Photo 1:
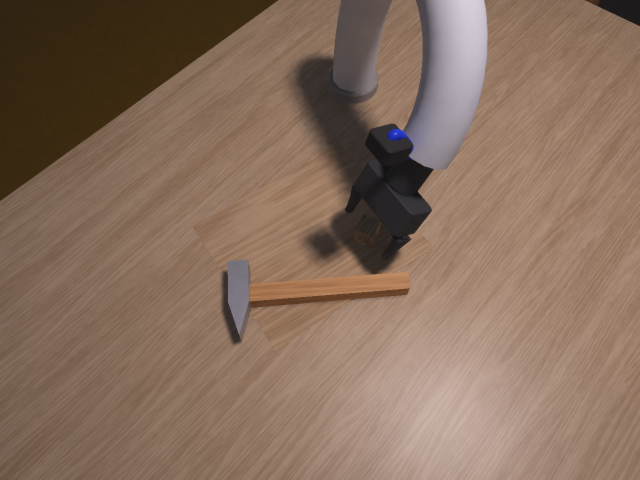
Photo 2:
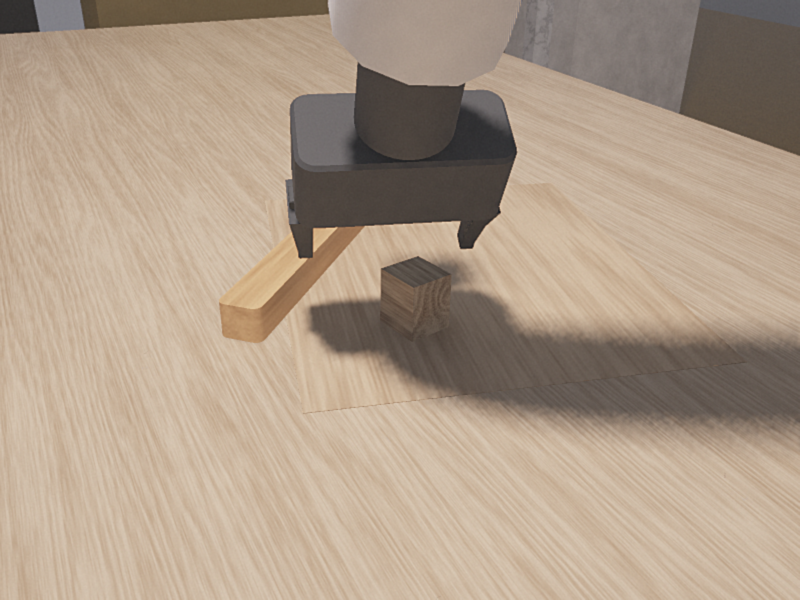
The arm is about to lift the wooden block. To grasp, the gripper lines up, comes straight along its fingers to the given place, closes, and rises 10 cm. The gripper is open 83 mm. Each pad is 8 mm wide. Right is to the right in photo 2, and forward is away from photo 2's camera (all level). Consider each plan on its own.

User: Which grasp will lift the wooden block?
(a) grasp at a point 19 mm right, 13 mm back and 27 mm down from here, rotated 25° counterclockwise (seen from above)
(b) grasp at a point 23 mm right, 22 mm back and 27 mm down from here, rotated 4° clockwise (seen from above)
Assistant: (a)

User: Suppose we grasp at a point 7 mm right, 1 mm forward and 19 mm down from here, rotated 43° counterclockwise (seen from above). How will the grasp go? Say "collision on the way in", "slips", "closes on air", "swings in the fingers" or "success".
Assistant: success

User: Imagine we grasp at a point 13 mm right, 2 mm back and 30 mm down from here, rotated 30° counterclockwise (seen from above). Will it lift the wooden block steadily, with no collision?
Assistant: Yes.

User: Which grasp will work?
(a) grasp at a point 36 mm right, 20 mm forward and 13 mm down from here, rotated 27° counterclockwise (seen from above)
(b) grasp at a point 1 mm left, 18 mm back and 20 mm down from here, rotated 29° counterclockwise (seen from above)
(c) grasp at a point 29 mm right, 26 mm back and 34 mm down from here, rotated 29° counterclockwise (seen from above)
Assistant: (b)

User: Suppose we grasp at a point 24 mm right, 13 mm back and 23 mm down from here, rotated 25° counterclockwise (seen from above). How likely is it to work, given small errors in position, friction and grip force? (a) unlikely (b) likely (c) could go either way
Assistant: b

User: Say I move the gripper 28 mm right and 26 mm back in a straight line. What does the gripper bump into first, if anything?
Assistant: Nothing

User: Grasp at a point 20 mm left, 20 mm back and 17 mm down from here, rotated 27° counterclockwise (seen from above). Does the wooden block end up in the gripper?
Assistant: No.

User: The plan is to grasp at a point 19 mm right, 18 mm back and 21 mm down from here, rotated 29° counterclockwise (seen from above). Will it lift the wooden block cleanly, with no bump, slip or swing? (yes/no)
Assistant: yes

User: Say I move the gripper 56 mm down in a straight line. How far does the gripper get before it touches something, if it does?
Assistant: About 43 mm
